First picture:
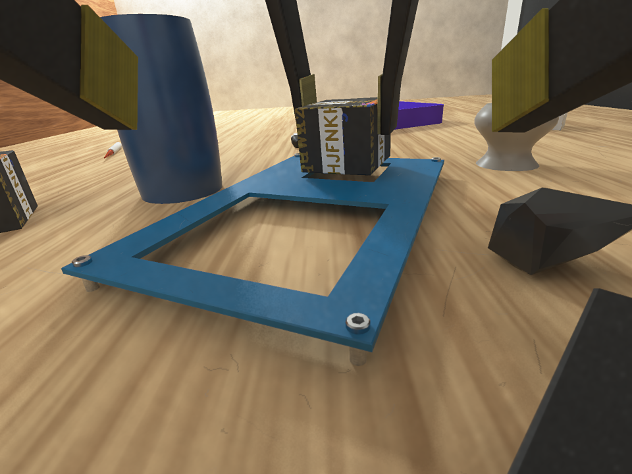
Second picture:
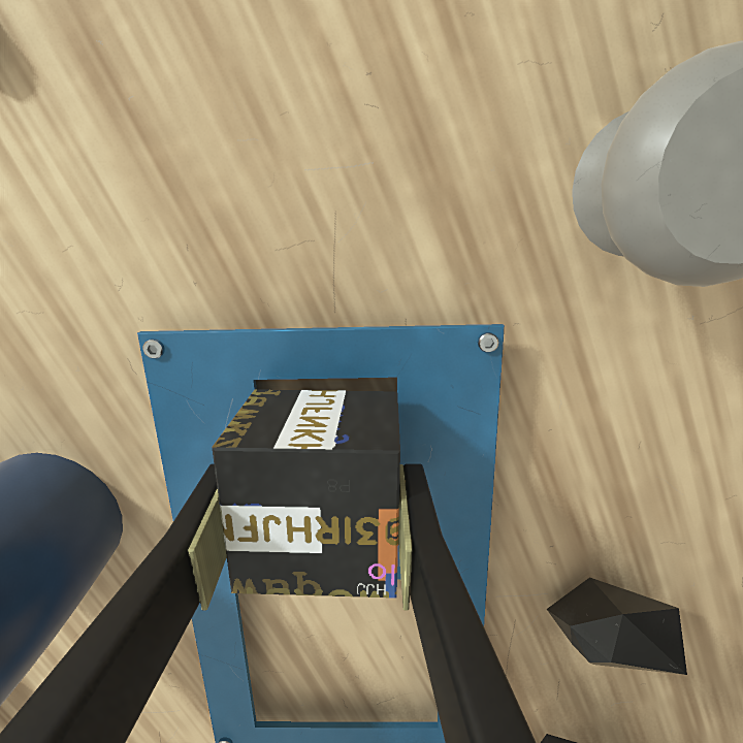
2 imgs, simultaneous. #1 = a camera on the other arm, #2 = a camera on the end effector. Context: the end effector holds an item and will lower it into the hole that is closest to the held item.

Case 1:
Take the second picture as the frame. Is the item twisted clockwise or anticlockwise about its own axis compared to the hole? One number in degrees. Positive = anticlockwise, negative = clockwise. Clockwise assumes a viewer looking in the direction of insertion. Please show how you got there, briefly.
Across its leading end, its midline runs from x=262, y=451 to x=394, y=454
Matched to the hole, that would run from x=262, y=453 to x=394, y=452
So it's rolled about 1° clockwise
=> -1
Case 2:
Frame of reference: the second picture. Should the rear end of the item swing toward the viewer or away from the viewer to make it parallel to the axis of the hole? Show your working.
If it were straight, the item would be seen about 29° from end-on
It's seen about 31° from end-on
Its rear end leans 31 - 29 = 2° away from the viewer, so its leading end points toward the viewer
=> toward
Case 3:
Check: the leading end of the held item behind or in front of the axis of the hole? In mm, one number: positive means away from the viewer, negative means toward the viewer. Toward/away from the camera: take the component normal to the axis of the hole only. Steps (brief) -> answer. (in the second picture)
The second picture: leading end at x=328, y=452, hole at x=328, y=443
The first picture: leading end at x=347, y=164, hole at x=348, y=170
Let g be the gap along the axis, d the offset away from the second picture's camera, and s the offset to the right in the second picture
s ≈ 0.5 mm
In the second picture it looks 3.3 mm out along the axis: 0.47 g + 0.88 d = 3.3
In the first picture it looks 4.1 mm out along the axis: 0.97 g - 0.21 d - 0.14 s = 4.1
Solving: g = 4.6 mm, d = 1.3 mm
=> 1.3
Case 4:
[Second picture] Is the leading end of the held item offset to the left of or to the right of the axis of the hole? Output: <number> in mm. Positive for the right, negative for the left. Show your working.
Leading end at x=328, y=452, hole at x=328, y=443
Gap along the axis ≈ 4.6 mm
Pushed straight in, it lands at x=329, y=446
Its miss has a component of 1.3 px to the right
Scale that way ≈ 2.69 px/mm
Offset = 1.3 / 2.69 = 0.5 mm
=> 0.5
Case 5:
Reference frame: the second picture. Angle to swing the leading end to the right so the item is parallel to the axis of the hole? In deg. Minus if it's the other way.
0
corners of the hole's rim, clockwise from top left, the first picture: x=300, y=177, x=328, y=160, x=391, y=163, x=373, y=182
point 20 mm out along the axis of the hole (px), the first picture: x=347, y=141
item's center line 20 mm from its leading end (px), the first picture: x=346, y=135
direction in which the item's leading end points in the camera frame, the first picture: [0.08, 0.89, 0.44]
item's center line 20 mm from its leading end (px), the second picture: x=320, y=484
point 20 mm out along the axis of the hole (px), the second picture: x=322, y=471
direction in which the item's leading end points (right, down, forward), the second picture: [0.04, -0.34, 0.94]
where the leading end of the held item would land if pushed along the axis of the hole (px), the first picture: x=347, y=170
